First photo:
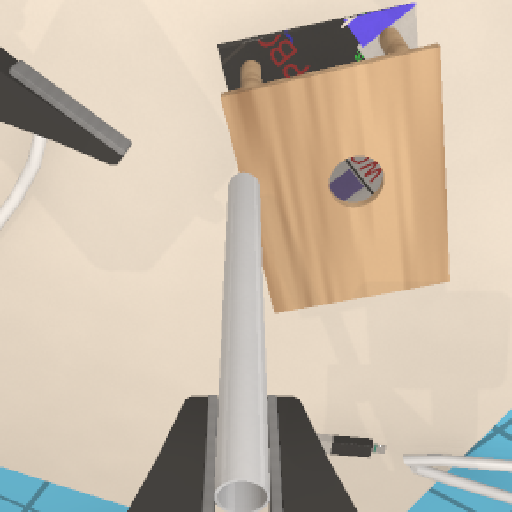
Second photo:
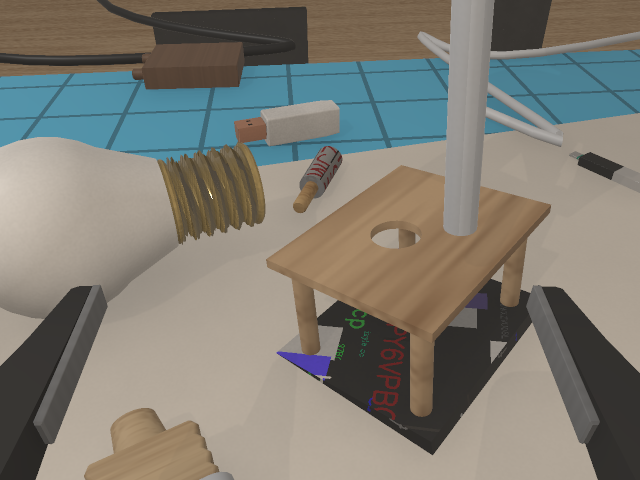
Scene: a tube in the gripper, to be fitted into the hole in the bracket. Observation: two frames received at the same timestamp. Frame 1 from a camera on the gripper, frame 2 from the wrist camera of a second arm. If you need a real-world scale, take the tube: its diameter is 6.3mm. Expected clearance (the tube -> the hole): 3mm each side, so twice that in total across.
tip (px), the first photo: [243, 187]
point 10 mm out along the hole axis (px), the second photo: [395, 198]
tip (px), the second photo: [460, 226]
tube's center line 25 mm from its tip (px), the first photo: [243, 254]
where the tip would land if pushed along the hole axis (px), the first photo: [243, 152]
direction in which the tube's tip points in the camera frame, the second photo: [0.09, 0.83, 0.55]
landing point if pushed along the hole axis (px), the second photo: [456, 294]
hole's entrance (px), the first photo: [356, 182]
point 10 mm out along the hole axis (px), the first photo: [362, 203]
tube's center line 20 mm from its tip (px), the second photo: [465, 127]
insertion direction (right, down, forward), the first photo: [0.00, -0.63, 0.77]
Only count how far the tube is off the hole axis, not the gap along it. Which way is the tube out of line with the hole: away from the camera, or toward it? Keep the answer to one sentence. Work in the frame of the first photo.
It is out of line toward the camera.
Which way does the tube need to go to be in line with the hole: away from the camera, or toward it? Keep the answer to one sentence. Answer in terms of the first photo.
It needs to go away from the camera.
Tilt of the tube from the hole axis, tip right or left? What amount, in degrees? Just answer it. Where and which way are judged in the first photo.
0 degrees
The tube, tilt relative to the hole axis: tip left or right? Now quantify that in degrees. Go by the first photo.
0 degrees
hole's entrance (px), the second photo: [395, 234]
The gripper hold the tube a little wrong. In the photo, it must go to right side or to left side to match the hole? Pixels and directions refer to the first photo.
Right side
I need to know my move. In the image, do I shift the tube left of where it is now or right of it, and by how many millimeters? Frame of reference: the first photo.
Right of it, 23.4 mm
